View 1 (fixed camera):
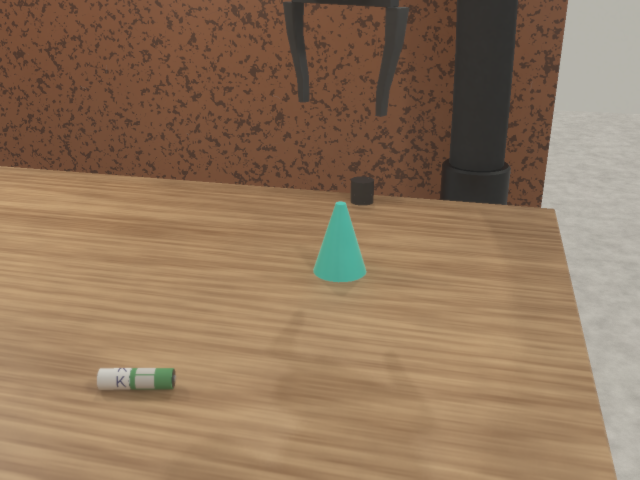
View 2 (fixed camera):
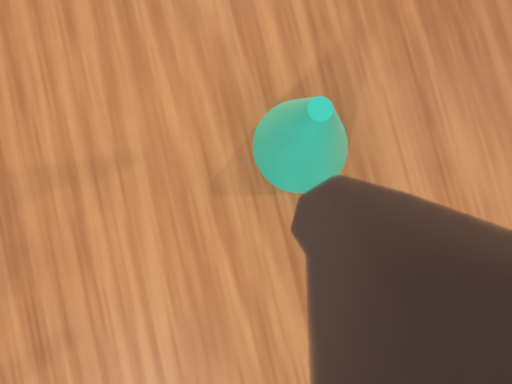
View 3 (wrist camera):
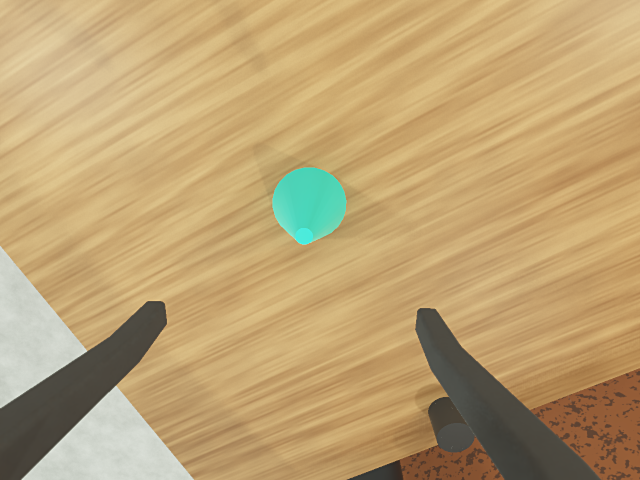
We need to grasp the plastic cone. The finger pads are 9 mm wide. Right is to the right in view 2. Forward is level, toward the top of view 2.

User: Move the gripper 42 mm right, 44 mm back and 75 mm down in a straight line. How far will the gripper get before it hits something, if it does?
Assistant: All the way
